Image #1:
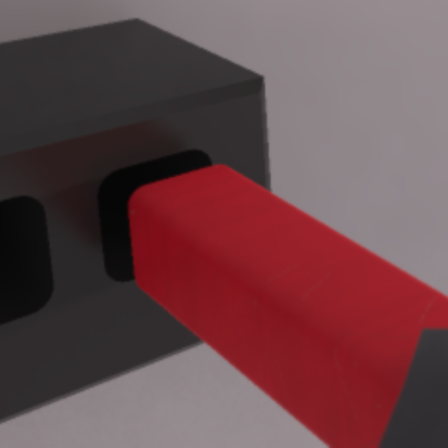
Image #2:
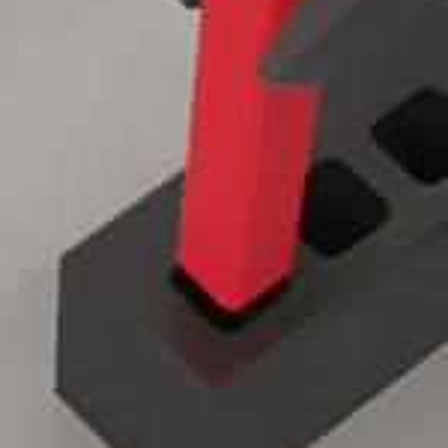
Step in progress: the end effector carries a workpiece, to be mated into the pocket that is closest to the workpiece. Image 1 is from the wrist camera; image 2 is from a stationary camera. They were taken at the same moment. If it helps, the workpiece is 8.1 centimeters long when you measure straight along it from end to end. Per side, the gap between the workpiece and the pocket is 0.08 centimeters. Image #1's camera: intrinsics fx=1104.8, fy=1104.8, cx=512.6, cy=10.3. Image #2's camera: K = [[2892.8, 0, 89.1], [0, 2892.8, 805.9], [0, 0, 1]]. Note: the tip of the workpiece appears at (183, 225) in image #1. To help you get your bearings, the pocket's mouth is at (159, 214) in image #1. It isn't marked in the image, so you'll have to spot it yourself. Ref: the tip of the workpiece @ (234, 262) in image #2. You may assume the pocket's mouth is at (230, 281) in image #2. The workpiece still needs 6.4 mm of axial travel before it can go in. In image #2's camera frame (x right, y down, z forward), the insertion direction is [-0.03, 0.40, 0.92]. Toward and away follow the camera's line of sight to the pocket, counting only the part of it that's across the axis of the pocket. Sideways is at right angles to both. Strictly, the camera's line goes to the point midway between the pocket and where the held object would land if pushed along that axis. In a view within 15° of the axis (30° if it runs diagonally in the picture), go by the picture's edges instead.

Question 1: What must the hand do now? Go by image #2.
Shift the workpiece 1 mm to the far side. Then push it straight in.
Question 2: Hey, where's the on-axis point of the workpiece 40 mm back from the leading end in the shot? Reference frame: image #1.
(362, 351)
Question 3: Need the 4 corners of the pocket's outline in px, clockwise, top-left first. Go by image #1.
(94, 175), (210, 143), (218, 250), (106, 289)
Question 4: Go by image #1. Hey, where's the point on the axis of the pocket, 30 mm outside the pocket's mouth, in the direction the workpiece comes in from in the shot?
(275, 300)
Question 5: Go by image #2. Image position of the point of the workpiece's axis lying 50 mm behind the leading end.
(258, 68)
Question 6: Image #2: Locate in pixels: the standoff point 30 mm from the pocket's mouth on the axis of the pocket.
(244, 171)
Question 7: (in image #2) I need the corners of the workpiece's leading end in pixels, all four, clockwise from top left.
(175, 258), (237, 213), (293, 267), (231, 313)
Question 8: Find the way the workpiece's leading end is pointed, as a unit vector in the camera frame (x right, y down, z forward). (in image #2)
[-0.02, 0.39, 0.92]
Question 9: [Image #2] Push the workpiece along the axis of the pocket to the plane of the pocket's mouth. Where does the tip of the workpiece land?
(231, 285)
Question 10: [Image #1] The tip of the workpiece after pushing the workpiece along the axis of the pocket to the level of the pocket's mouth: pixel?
(162, 209)
